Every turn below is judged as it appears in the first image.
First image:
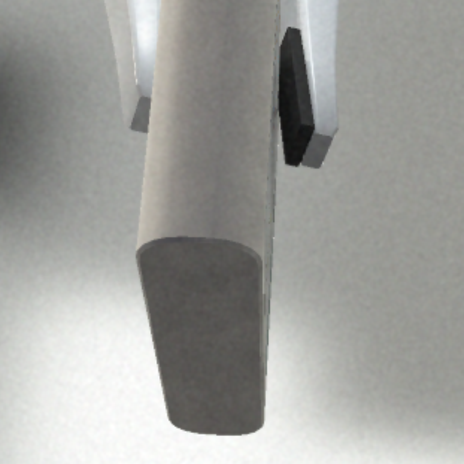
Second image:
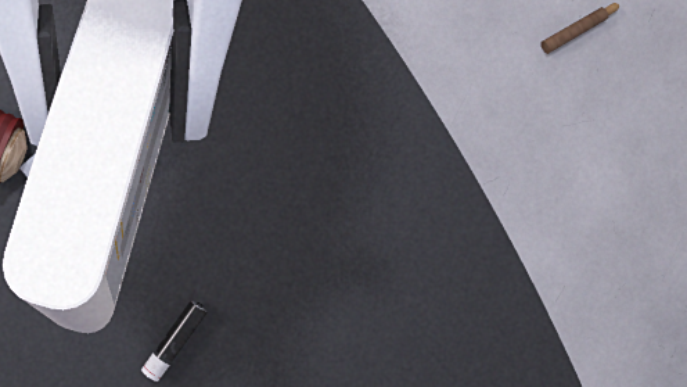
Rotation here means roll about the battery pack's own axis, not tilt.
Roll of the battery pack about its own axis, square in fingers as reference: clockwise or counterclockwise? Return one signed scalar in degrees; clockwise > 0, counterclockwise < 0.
-18
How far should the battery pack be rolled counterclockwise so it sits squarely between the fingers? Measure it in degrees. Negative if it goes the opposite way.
-18
